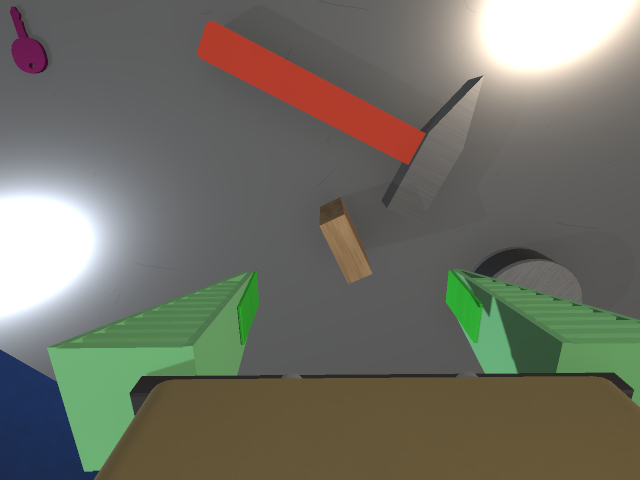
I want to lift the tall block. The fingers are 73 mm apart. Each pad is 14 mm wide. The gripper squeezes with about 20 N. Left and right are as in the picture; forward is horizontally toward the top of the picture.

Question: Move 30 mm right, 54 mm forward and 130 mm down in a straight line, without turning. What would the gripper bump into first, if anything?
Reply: Nothing
